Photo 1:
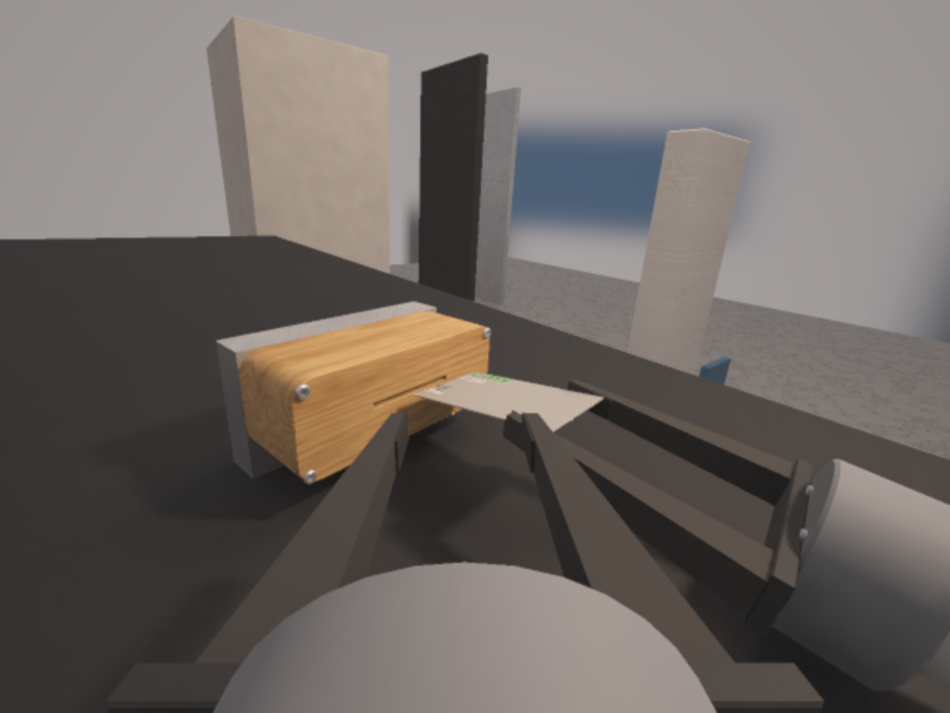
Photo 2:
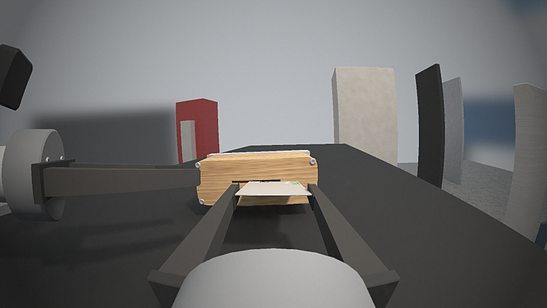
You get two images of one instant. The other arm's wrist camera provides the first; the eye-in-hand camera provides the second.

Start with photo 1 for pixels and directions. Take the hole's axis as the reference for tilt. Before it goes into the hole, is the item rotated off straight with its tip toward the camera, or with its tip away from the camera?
It's rotated with its tip away from the camera.
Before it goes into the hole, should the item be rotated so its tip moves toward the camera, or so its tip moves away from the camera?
It should be rotated so its tip moves toward the camera.
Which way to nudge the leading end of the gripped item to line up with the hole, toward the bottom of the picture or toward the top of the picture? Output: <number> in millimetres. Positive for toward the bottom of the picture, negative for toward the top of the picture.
11.9
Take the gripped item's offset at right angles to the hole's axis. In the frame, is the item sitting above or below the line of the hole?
Above
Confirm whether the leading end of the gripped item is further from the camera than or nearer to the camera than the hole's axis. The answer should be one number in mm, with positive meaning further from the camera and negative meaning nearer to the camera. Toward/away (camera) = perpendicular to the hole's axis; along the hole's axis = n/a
16.5
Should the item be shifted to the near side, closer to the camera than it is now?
Yes
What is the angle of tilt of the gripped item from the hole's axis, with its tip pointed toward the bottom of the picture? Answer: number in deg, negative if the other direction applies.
7
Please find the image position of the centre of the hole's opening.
x=413, y=390
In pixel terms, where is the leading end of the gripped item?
x=446, y=382
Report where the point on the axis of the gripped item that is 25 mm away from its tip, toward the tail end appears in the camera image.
x=479, y=390
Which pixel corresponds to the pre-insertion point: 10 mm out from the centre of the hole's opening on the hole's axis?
x=425, y=396
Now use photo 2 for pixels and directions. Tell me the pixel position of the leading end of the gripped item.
x=273, y=181
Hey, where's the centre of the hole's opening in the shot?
x=255, y=181
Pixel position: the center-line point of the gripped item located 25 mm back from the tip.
x=273, y=184
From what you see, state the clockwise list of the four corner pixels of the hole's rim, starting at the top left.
x=231, y=181, x=280, y=179, x=280, y=182, x=231, y=183
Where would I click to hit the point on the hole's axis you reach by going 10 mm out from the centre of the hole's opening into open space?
x=255, y=184
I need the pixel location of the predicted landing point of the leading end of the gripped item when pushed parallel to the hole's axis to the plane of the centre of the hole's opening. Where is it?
x=273, y=180
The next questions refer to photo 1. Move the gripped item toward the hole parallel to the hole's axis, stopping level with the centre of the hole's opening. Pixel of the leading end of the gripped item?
x=437, y=379
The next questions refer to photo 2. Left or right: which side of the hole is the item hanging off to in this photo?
right
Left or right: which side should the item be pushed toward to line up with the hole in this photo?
left
